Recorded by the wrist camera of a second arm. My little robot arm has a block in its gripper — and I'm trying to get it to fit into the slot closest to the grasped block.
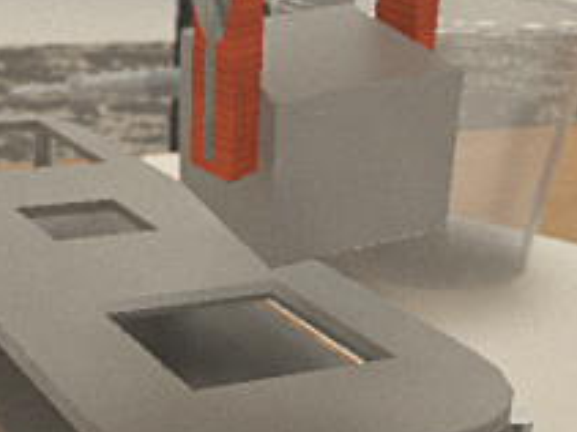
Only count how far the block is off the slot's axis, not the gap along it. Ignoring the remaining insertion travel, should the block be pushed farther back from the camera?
No.
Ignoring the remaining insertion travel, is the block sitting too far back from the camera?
Yes.
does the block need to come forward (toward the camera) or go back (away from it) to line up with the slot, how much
forward, 5.1 mm
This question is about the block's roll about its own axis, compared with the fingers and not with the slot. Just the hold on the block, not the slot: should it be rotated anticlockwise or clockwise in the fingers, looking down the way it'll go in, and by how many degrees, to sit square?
Anticlockwise, 17.7°
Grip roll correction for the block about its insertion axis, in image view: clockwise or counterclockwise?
counterclockwise
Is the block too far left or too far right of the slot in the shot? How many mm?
Right, 8.4 mm
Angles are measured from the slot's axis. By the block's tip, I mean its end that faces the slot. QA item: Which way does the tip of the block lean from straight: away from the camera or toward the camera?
The tip leans 12.1° away from the camera.
